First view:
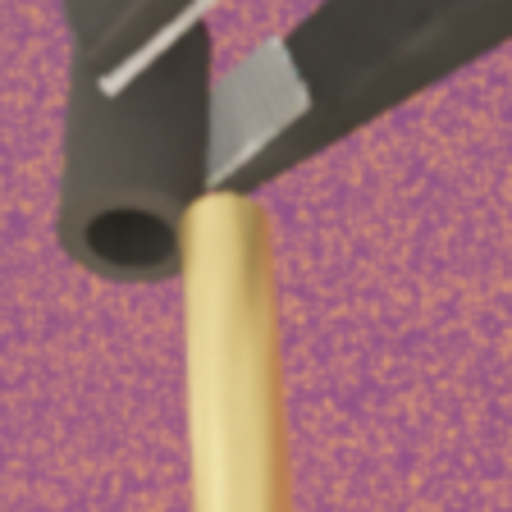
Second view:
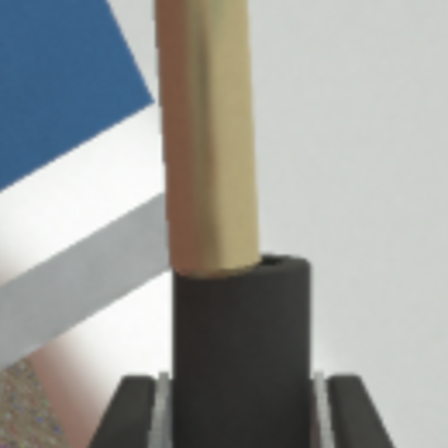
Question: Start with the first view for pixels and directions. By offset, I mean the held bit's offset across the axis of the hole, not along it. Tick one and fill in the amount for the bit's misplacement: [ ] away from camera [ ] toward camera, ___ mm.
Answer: Toward camera, 5.7 mm
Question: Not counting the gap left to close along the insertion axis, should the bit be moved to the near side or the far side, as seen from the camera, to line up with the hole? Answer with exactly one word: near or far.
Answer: far
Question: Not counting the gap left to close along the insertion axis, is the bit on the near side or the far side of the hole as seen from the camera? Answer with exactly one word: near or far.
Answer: near
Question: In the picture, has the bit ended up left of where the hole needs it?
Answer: No
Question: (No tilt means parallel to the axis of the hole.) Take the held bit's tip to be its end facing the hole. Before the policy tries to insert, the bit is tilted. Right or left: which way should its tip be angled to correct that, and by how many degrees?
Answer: Right, 4 degrees
